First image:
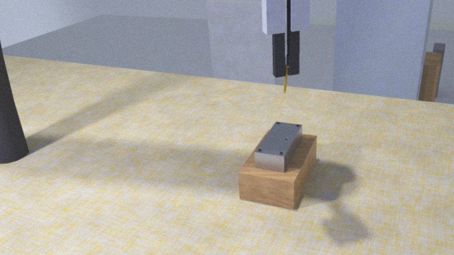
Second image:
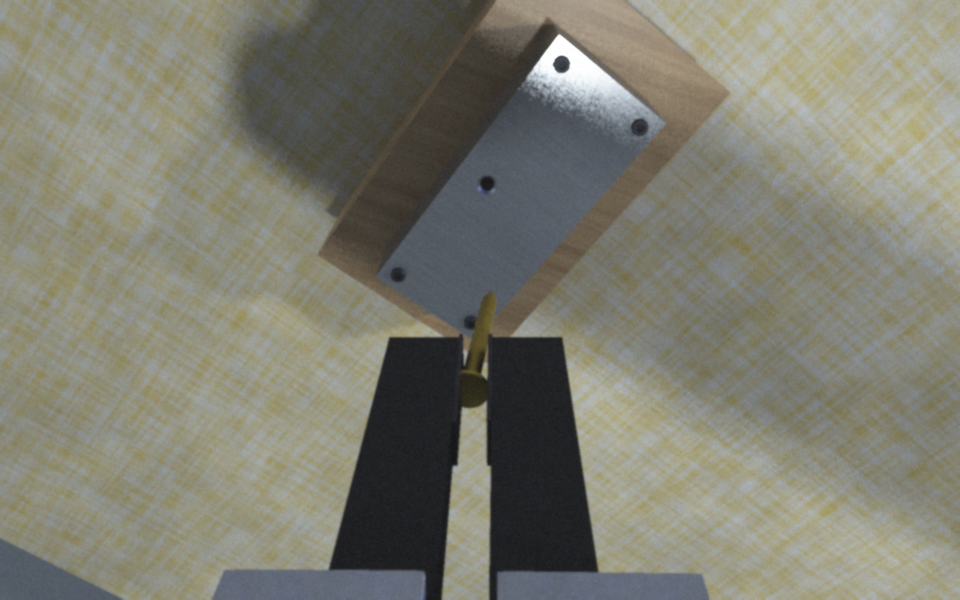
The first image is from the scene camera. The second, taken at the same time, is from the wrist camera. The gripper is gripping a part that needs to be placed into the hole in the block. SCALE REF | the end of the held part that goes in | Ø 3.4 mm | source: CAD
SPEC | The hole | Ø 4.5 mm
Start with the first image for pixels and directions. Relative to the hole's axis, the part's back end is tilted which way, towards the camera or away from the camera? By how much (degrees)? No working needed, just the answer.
Away, 2°
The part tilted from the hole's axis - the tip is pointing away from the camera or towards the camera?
Towards
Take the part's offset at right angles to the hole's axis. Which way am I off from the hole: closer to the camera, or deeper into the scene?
Deeper into the scene.
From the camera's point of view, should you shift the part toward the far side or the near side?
The near side
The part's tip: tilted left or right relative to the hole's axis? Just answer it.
Left
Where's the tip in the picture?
(284, 93)
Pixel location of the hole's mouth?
(286, 138)
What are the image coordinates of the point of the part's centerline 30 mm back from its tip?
(286, 72)
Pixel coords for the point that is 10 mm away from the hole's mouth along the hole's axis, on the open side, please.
(286, 132)
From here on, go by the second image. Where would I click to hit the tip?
(491, 291)
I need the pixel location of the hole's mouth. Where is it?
(487, 185)
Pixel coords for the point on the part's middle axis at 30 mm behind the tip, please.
(474, 364)
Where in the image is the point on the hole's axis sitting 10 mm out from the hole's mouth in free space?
(486, 196)
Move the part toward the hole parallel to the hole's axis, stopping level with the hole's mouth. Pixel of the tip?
(493, 190)
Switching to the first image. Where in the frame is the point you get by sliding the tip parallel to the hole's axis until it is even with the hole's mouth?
(284, 138)
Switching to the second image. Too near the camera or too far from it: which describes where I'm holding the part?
Too far from it.
